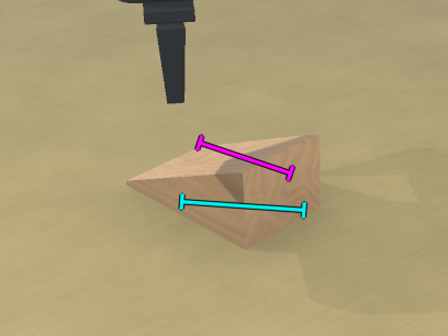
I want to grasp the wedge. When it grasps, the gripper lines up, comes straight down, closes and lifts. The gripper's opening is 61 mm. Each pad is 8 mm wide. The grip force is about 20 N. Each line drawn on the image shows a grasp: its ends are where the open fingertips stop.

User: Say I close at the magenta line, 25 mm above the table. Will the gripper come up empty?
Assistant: Yes
